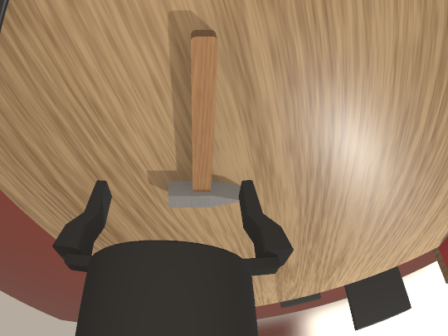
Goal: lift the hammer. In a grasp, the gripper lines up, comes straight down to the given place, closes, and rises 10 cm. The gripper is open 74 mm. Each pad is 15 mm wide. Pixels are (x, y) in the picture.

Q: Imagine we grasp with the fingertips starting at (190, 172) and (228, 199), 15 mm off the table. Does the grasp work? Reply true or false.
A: false
